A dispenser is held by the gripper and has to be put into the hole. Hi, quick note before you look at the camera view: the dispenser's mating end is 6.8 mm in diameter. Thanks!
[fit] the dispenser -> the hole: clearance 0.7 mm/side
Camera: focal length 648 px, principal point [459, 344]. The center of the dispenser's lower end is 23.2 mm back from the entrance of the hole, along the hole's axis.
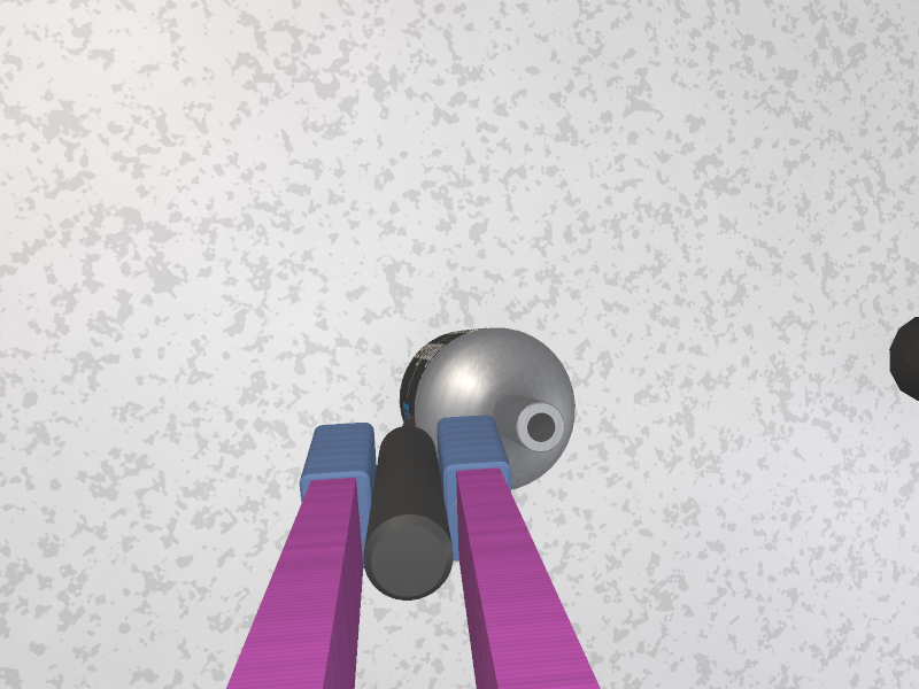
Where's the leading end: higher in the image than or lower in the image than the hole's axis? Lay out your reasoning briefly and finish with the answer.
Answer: Leading end at [407, 422], hole at [541, 427]
Gap along the axis ≈ 23.2 mm
Pushed straight in, it lands at [396, 411]
Its miss has a component of 19.3 px up in the image
Scale that way ≈ 3.64 px/mm
Offset = 19.3 / 3.64 = 5.3 mm
Answer: Higher

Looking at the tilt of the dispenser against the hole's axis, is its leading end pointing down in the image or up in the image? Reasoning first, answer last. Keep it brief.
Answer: Leading end at [407, 422]
50 mm back along its center line: [408, 494]
If it were straight, that would be at [446, 460]
The difference has a component of 33.1 px down in the image
At about 6.35 px/mm, that's 33.1 / 6.35 = 5.2 mm
Its rear end leans asin(5.2 / 50) = 6° that way, so its leading end points up in the image
Answer: Up

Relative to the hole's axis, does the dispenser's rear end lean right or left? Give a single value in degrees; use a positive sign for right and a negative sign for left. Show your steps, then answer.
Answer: Leading end at [407, 422]
50 mm back along its center line: [408, 494]
If it were straight, that would be at [446, 460]
The difference has a component of 37.4 px left
At about 6.3 px/mm, that's 37.4 / 6.3 = 5.9 mm
Its rear end leans asin(5.9 / 50) = 7° that way, so its leading end points right
Answer: -7

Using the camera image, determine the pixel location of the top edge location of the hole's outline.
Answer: [541, 412]

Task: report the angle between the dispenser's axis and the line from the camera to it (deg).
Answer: 13 deg

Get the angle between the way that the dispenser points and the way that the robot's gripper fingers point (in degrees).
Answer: 11 deg

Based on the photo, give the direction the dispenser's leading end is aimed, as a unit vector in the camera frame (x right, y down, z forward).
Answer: [-0.08, -0.11, 0.99]
